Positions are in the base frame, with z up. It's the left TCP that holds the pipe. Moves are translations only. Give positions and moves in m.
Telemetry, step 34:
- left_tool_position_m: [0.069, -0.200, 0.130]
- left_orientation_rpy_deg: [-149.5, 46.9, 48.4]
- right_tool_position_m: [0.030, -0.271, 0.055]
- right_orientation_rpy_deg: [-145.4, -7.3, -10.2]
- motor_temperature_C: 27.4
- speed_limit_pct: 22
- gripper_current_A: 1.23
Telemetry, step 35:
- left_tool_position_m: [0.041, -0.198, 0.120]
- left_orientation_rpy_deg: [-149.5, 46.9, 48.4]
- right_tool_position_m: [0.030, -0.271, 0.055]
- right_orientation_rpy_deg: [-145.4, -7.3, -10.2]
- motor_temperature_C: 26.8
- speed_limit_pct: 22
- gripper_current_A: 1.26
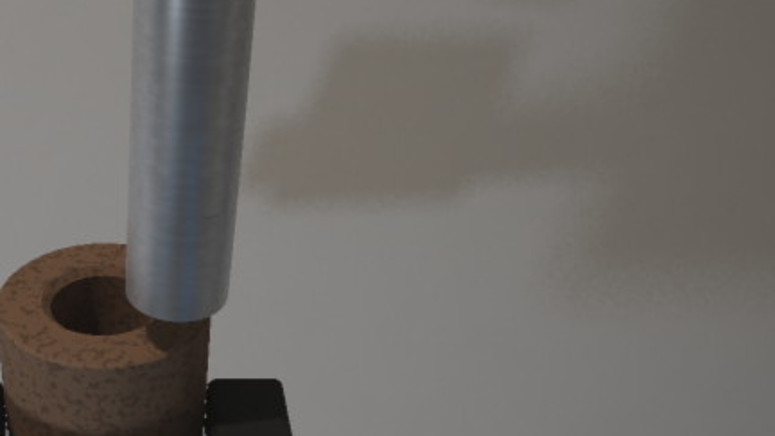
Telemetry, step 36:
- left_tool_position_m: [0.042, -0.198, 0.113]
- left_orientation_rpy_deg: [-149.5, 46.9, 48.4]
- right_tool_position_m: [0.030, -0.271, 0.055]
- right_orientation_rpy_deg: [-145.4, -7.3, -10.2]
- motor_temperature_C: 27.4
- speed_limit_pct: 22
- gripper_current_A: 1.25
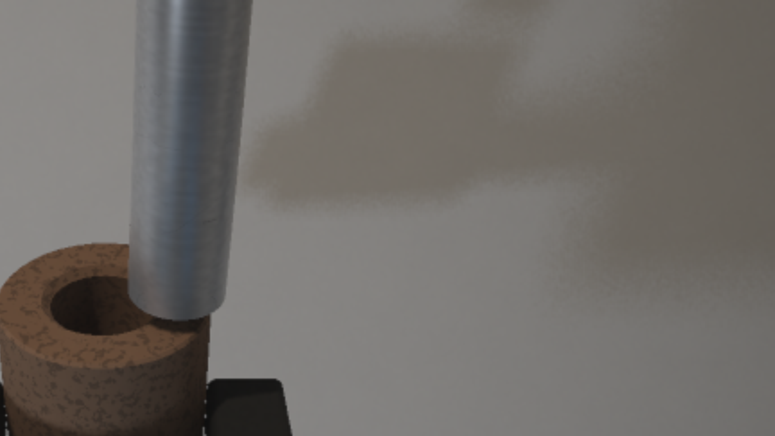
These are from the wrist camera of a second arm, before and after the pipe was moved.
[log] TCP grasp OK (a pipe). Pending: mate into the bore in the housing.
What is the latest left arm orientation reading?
[-149.5, 46.9, 48.4]
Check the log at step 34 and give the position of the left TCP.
[0.069, -0.200, 0.130]
